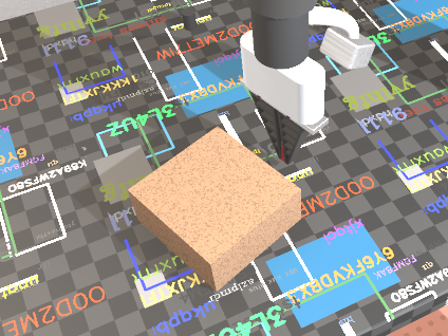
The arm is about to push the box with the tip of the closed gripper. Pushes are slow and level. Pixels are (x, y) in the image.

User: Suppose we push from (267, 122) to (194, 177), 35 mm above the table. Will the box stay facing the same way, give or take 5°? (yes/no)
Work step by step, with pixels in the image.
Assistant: In the image, it goes mostly left.
The center of mass is at (217, 204). Projected to the push's height, it's at (215, 195).
The push's line passes above the center of mass.
Pushing left, above the center of mass, turns it counterclockwise.
Answer: no
